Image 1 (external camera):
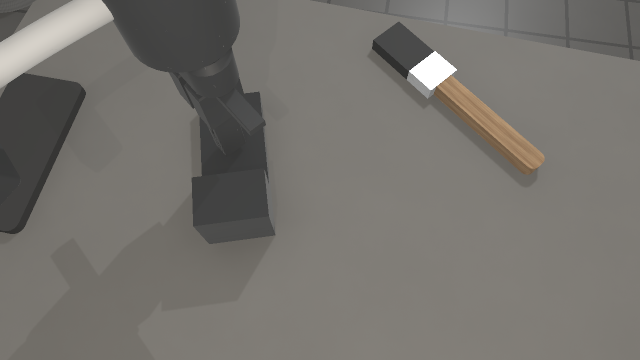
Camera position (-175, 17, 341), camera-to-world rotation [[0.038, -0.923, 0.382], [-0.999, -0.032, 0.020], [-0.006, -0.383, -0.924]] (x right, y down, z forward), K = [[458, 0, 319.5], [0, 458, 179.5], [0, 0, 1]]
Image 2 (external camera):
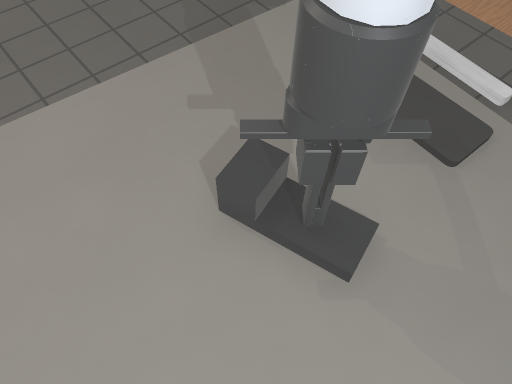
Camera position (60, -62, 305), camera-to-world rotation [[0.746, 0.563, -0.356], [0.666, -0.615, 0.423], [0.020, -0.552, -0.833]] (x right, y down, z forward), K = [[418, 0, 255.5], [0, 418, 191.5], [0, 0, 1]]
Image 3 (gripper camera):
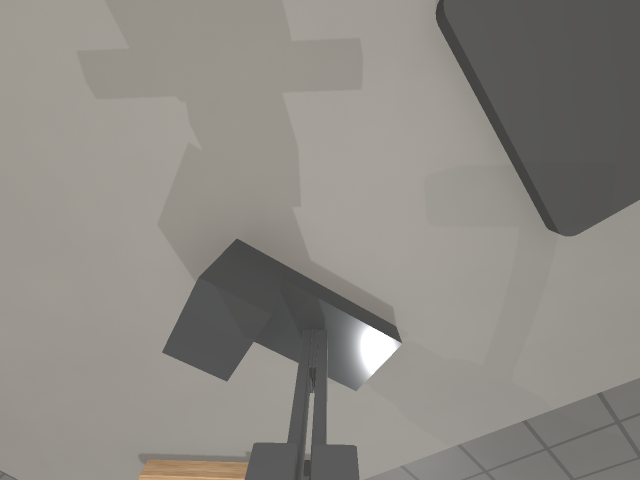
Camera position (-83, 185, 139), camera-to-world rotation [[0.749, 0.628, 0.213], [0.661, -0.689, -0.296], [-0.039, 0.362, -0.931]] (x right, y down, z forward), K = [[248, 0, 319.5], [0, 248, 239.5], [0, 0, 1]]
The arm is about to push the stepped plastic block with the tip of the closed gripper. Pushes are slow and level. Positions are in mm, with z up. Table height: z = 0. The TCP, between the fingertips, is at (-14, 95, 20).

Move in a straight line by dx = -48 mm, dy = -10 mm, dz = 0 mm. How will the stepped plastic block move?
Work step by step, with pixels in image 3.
The push goes from (315, 341) to (243, 307).
In image 3, it goes mostly left.
The center of mass is at (276, 317). Projected to the push's height, it's at (275, 321).
The push's line passes through the center of mass.
Pushing left, through the center of mass, slides it with almost no turn.
Answer: It slides along with almost no turn.
